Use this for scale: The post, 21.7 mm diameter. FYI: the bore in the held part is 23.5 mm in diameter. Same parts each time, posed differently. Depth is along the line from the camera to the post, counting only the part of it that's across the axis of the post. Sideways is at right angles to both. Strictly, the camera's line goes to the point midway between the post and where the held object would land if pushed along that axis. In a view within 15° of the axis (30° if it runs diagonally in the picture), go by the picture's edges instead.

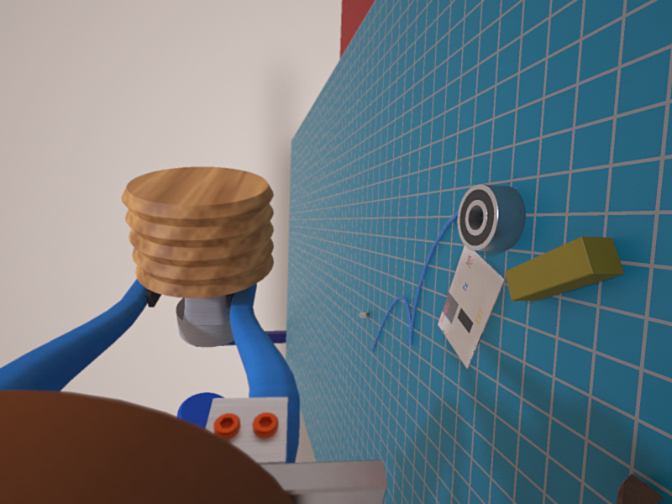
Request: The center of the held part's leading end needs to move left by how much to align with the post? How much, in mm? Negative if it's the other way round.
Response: -2
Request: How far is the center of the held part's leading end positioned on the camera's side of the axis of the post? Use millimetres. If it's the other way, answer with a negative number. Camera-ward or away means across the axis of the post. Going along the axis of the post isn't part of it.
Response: -17

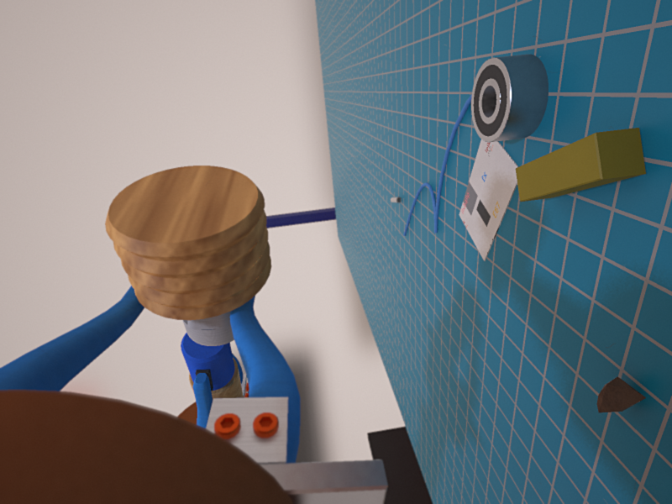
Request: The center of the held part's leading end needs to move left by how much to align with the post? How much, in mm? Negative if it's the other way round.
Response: 8
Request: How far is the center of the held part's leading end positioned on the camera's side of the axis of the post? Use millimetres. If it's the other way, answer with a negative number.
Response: 5

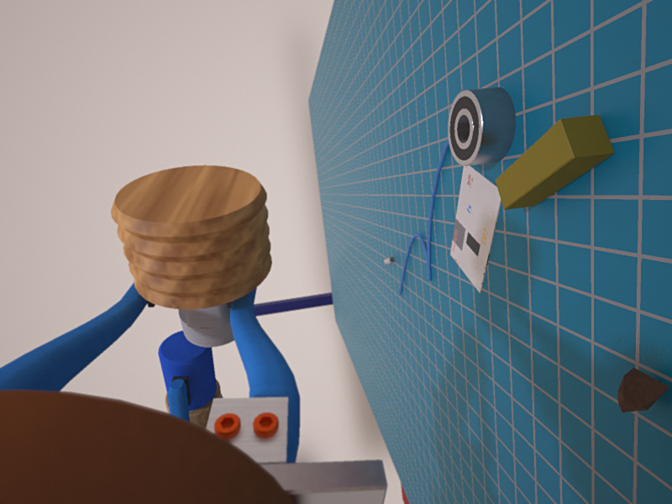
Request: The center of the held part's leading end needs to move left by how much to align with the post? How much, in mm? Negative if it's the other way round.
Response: 14

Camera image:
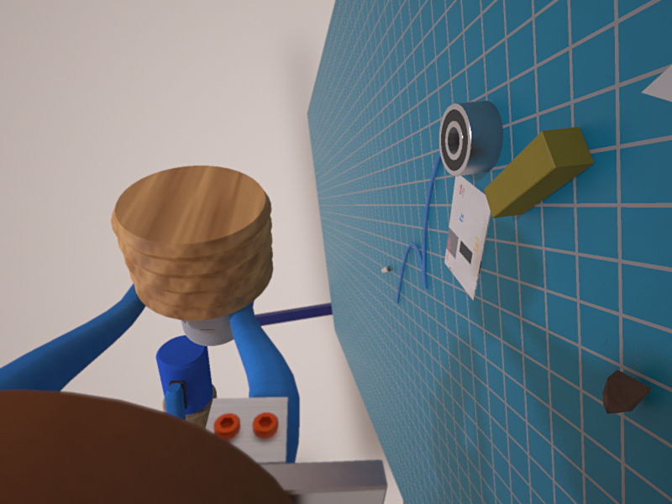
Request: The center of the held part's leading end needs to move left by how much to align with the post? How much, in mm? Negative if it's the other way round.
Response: 16

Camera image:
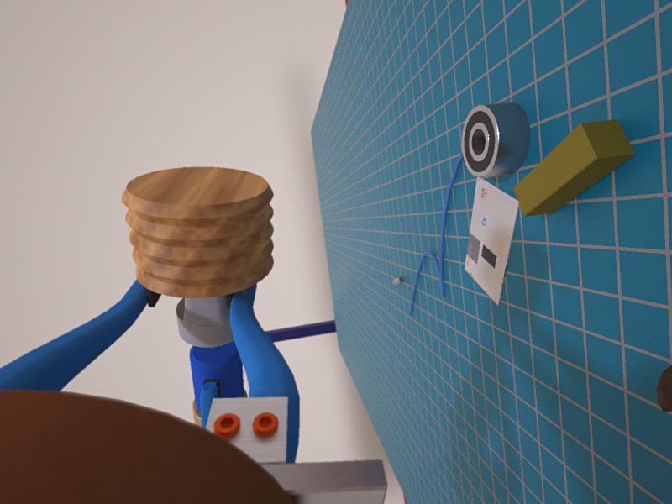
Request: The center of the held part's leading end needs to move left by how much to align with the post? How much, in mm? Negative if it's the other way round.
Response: 0
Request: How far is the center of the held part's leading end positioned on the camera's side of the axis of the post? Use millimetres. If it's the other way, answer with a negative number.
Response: 0

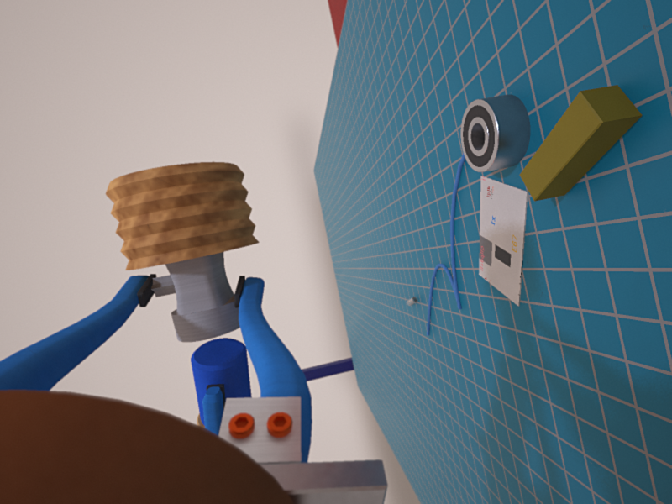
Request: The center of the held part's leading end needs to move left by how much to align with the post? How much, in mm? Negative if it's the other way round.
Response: -1
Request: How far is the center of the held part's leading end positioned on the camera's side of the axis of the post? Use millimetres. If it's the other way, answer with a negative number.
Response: -2

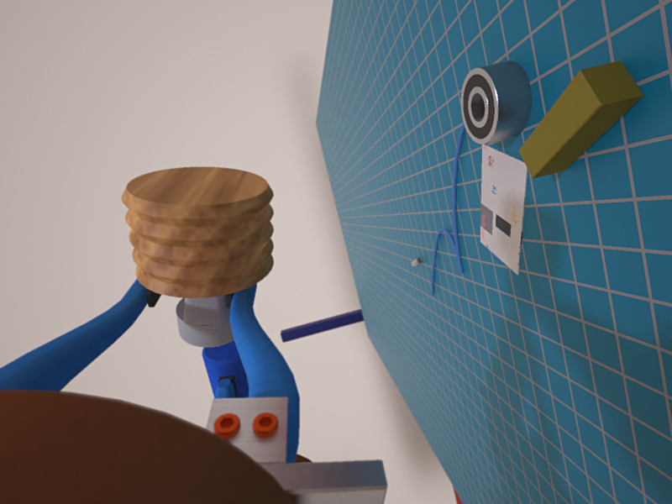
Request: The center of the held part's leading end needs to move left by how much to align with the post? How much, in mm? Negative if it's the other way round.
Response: -3
